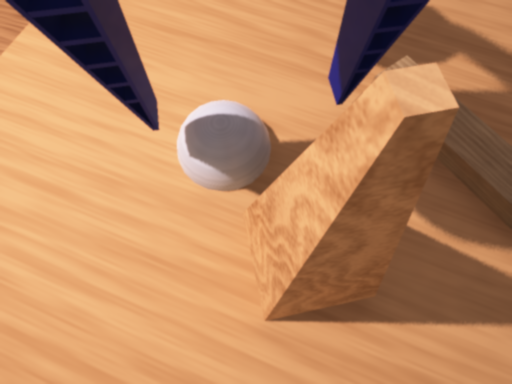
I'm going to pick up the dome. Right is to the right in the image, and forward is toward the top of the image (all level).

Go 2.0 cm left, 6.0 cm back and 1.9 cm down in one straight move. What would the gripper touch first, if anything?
The wooden pyramid
